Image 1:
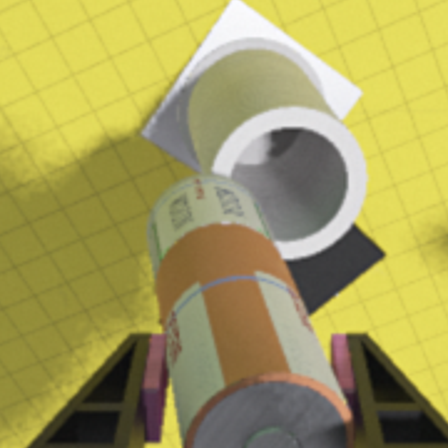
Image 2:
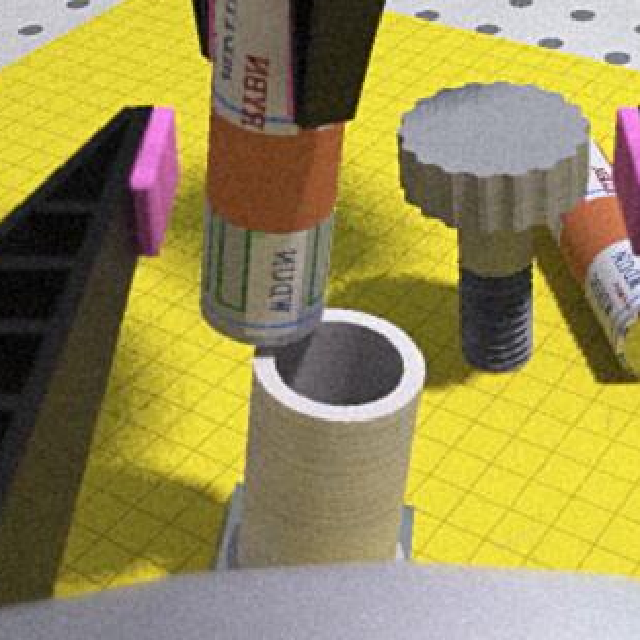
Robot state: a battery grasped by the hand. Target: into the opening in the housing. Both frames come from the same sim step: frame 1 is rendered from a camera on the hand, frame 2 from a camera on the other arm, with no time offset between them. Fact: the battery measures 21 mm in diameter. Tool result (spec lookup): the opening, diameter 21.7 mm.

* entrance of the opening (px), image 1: (289, 185)
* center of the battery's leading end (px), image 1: (205, 229)
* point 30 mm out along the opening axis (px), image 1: (322, 251)
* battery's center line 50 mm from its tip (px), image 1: (246, 368)
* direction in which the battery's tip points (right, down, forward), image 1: [-0.15, -0.47, 0.87]
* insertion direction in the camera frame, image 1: [-0.14, -0.47, 0.87]
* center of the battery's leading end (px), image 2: (261, 307)
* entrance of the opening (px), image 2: (339, 362)
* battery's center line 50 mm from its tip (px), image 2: (283, 46)
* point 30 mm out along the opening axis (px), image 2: (357, 211)
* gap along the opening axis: 2.5 mm
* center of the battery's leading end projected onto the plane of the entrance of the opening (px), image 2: (260, 319)
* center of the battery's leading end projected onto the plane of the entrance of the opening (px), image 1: (204, 224)
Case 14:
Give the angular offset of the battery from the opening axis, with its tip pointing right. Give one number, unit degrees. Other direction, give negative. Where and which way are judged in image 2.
0
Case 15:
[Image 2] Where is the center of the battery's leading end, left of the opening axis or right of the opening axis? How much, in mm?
left, 13.8 mm
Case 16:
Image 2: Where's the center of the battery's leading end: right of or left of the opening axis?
left
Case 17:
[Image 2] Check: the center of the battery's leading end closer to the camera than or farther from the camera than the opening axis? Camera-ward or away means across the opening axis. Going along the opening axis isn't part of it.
farther
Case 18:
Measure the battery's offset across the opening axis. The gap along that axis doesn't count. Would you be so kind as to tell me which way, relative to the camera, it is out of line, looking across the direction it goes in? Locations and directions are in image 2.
Away from the camera
